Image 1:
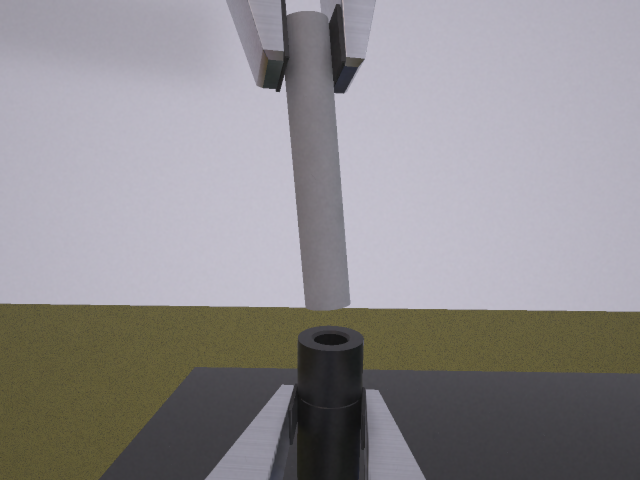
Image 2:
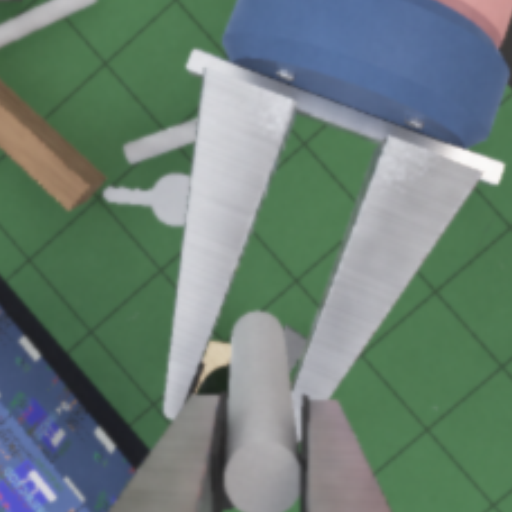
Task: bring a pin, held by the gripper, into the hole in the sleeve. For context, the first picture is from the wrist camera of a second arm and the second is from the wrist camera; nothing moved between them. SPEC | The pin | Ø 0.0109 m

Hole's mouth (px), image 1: x=330, y=337
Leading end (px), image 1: x=327, y=304
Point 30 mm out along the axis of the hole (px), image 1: x=332, y=247
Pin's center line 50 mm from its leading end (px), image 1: x=310, y=90
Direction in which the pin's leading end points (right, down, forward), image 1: [0.08, 0.99, 0.10]
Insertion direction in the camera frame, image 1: [-0.02, 0.98, 0.18]
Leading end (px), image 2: x=258, y=337
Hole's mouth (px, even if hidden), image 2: x=215, y=462
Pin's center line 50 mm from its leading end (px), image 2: x=261, y=436
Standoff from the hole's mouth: 22.1 mm
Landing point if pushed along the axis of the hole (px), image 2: x=264, y=318
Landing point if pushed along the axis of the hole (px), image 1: x=326, y=390
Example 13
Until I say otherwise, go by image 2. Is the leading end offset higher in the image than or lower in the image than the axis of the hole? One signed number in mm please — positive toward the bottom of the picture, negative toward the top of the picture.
-32.6
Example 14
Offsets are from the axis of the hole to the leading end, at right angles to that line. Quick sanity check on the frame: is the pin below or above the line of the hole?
Above
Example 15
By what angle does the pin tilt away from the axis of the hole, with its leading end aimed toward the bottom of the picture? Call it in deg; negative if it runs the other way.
-6
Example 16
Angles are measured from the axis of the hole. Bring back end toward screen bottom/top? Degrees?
Toward screen top, 6°
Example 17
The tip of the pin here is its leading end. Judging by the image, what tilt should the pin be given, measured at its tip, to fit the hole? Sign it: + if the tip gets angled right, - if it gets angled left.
4°
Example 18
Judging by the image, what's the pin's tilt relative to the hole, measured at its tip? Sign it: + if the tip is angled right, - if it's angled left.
-4°
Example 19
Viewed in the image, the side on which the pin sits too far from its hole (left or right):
Right
